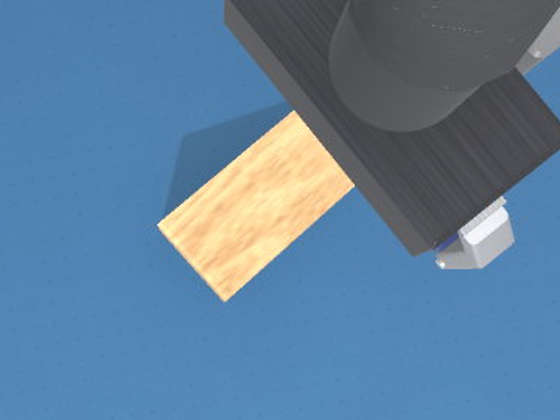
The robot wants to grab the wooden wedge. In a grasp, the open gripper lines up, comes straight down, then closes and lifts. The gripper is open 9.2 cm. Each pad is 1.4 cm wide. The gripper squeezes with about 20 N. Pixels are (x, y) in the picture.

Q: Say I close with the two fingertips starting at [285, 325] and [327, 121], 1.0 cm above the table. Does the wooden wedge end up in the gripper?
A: No
